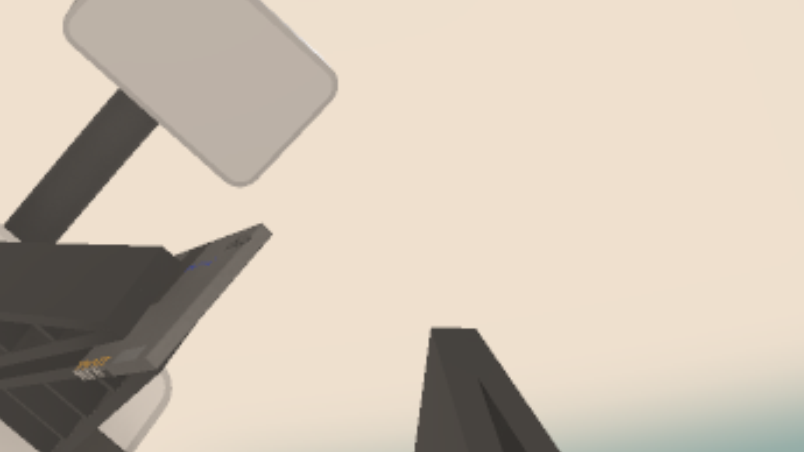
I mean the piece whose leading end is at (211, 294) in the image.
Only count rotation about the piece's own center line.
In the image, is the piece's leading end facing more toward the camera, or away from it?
Toward

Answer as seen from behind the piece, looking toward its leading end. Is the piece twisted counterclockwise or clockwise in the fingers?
Counterclockwise

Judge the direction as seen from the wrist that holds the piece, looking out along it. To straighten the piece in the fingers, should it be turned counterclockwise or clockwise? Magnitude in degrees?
4.4° clockwise

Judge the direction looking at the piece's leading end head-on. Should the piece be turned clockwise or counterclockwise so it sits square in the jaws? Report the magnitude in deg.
4.4° counterclockwise

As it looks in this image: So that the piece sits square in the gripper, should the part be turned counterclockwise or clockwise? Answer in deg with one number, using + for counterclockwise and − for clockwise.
4.4
